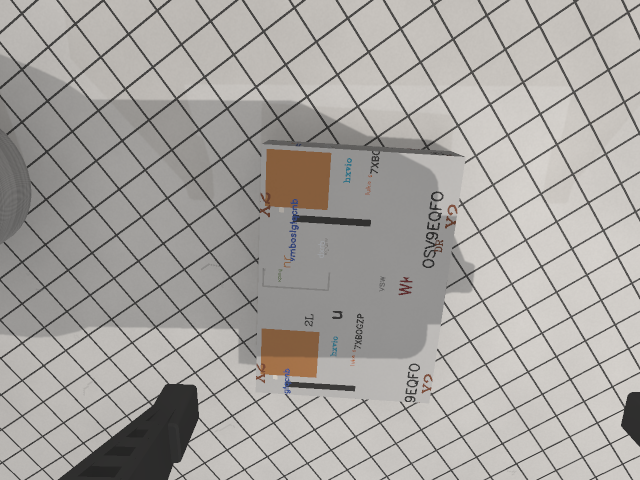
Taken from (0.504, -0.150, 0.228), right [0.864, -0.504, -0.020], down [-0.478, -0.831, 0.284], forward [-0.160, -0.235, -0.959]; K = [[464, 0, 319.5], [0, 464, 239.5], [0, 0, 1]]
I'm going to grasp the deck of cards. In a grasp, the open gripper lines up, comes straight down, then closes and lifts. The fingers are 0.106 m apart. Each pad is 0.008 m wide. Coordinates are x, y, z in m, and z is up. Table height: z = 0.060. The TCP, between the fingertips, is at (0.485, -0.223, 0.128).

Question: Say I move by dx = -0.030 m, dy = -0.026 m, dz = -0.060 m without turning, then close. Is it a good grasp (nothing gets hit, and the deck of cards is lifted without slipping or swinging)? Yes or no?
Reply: No

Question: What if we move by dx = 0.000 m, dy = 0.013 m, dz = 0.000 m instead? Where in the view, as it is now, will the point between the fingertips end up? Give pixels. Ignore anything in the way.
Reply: (384, 366)

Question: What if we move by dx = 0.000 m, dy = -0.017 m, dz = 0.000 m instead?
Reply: (439, 454)
